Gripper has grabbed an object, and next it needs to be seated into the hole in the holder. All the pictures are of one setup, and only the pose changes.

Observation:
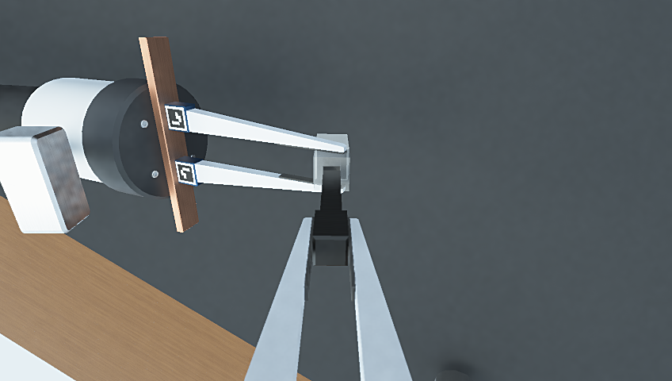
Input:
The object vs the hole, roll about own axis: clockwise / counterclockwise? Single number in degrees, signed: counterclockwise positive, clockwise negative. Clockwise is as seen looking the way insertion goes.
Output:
0
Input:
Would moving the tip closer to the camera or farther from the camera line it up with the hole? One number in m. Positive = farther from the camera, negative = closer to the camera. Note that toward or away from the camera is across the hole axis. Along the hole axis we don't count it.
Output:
0.0000
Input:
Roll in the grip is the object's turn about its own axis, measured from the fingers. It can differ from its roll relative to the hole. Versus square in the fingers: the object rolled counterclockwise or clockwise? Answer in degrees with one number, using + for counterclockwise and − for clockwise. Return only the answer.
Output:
0
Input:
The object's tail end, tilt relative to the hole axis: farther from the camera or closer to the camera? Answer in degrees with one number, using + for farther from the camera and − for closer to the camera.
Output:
0
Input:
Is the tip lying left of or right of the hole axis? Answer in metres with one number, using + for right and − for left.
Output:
0.0000
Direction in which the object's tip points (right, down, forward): [-0.01, -0.42, 0.91]
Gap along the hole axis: 0.0054 m

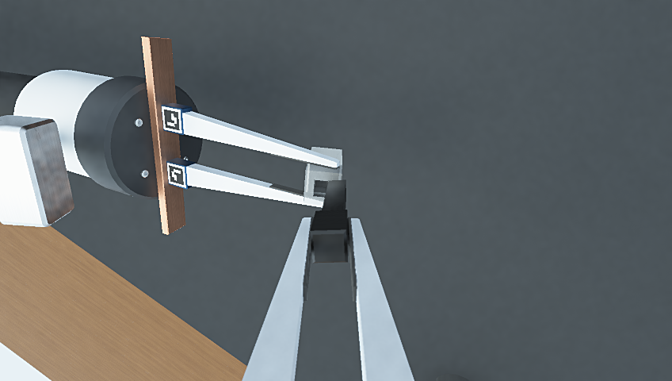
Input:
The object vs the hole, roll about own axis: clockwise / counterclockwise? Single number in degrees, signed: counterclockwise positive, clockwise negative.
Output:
9
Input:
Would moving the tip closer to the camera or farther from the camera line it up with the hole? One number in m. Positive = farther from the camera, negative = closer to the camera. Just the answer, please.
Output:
0.0018
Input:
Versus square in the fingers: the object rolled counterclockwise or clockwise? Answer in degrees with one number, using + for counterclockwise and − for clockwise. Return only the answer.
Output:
4
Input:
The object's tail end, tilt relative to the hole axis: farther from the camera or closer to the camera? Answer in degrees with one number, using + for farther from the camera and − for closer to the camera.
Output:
-4
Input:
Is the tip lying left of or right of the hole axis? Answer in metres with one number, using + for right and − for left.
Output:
0.0083
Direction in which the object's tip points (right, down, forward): [0.05, -0.31, 0.95]
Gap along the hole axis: 0.0017 m
